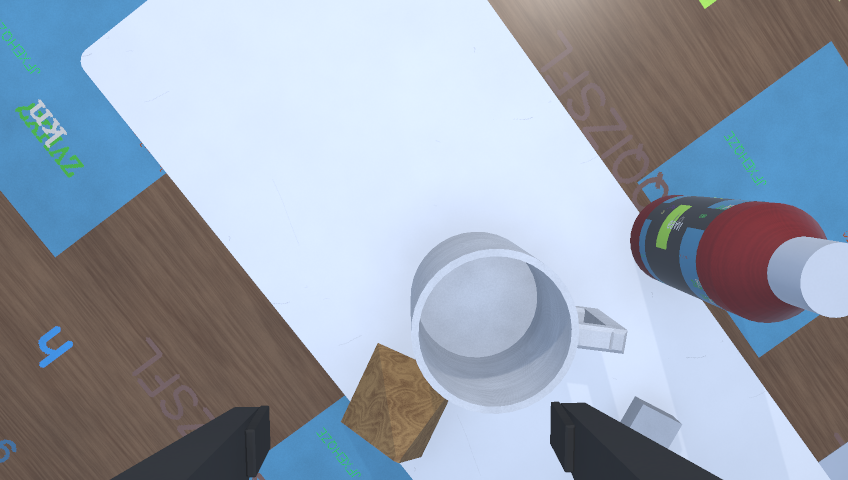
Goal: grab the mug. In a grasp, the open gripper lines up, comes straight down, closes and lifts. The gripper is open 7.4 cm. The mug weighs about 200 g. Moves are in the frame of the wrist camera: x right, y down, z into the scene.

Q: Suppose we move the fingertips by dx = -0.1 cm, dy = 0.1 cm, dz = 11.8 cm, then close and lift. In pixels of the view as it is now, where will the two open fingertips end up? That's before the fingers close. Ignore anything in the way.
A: [332, 350] and [495, 348]

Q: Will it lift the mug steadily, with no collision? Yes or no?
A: No
